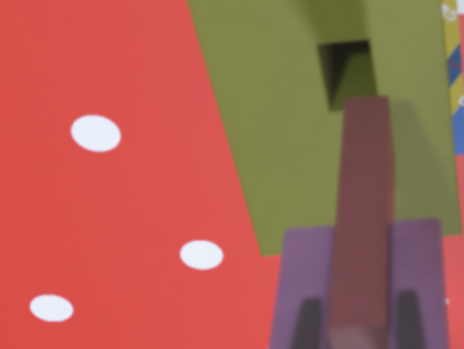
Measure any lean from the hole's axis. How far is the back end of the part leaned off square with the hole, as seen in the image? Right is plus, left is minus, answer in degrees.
-2°
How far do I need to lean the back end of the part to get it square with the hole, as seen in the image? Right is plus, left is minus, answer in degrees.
2°
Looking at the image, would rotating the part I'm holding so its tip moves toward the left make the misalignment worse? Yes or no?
No
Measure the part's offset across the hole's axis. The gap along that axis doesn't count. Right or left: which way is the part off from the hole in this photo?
It's off to the right.
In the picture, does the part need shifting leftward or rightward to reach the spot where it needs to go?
It needs shifting leftward.
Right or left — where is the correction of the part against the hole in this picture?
Left
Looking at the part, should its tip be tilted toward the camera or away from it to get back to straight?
toward
